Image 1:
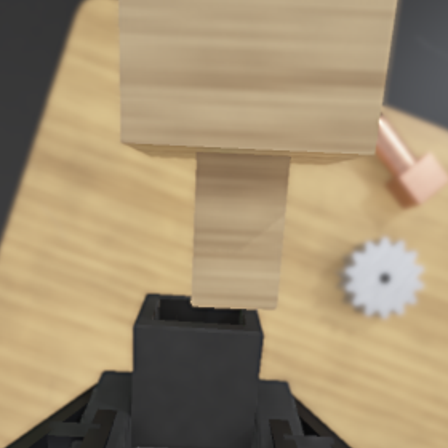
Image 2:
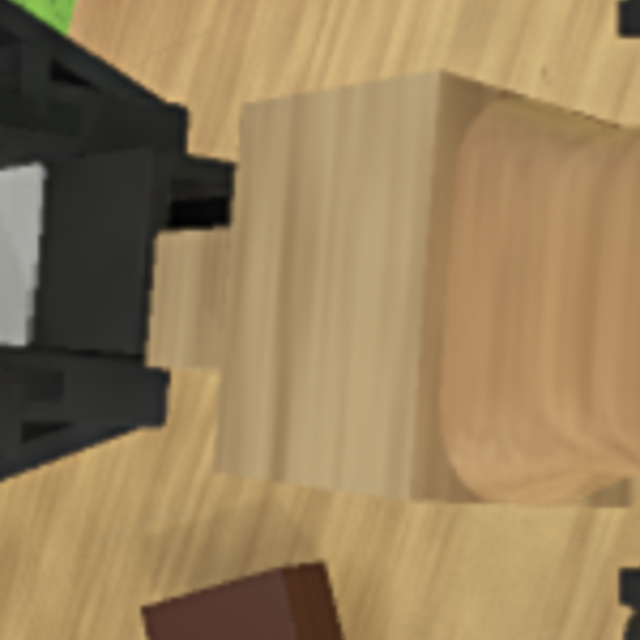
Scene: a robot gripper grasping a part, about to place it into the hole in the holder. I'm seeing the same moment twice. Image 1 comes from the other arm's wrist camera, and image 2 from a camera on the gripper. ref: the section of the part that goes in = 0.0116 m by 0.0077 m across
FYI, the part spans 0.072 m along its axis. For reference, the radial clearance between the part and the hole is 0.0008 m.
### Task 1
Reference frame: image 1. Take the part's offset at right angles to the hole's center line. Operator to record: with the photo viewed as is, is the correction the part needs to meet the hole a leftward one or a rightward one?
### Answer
Leftward
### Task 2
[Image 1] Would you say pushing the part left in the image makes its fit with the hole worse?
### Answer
No
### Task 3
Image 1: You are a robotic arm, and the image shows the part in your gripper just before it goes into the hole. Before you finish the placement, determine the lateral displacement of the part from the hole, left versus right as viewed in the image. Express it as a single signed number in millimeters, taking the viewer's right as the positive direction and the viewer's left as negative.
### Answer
+4.8 mm
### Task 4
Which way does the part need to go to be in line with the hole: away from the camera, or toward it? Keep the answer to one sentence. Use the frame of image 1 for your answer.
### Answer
It needs to go away from the camera.
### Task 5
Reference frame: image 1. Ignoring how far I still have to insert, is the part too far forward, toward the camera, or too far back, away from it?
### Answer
It's too far forward.
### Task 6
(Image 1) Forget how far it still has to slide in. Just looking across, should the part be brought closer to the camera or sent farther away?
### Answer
farther away
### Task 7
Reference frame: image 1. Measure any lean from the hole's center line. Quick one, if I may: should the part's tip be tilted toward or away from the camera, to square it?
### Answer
Away
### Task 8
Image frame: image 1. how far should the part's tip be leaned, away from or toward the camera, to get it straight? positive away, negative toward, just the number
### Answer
+6°
